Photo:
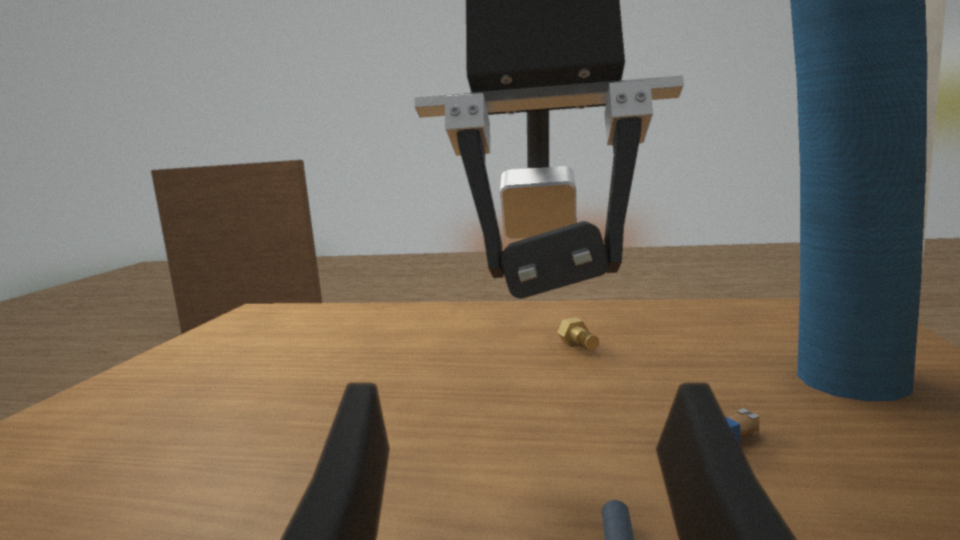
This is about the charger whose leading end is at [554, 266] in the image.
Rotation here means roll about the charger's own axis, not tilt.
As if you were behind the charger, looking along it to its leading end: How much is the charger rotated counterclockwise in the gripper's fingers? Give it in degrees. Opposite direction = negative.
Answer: -14

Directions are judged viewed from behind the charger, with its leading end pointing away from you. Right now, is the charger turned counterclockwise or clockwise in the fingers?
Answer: clockwise

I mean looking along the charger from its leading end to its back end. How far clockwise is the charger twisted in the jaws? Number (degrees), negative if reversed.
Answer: -14

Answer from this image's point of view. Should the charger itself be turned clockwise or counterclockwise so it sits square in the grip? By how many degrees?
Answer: clockwise, 14°
